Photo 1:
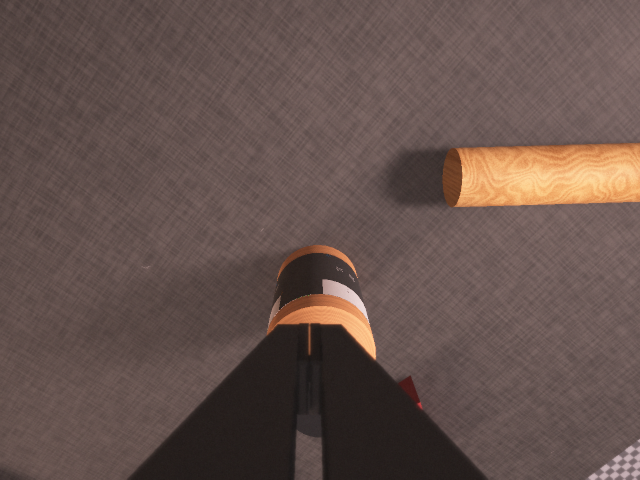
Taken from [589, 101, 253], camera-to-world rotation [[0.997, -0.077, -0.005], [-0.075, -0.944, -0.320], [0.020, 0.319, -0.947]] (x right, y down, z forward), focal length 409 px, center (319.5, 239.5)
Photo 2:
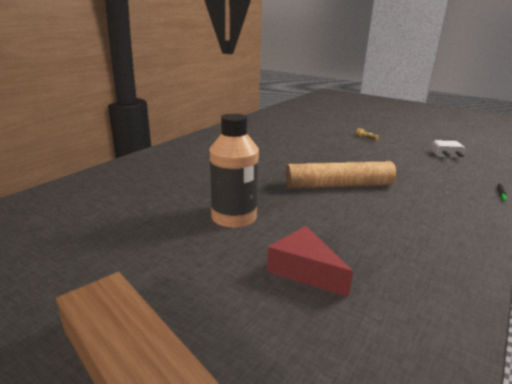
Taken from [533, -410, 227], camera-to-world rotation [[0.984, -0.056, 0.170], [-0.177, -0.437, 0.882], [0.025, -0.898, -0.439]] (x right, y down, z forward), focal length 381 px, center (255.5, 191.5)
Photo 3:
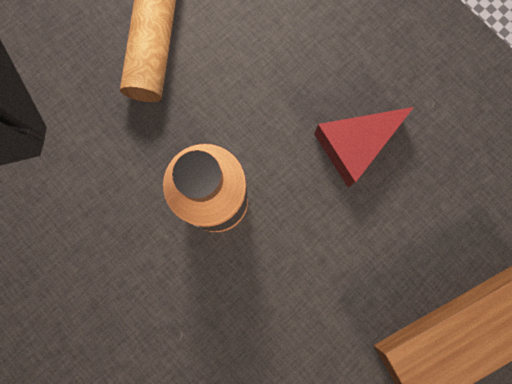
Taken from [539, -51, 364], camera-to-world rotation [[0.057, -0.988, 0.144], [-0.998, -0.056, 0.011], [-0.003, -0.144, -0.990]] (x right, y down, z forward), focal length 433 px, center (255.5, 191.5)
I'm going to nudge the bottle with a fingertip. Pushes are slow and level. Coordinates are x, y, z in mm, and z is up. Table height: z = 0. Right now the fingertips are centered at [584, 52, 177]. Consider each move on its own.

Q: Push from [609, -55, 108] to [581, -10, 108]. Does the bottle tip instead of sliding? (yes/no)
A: yes

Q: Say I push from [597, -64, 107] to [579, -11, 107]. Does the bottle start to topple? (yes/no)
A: yes

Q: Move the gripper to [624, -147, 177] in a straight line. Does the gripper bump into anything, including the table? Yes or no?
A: No
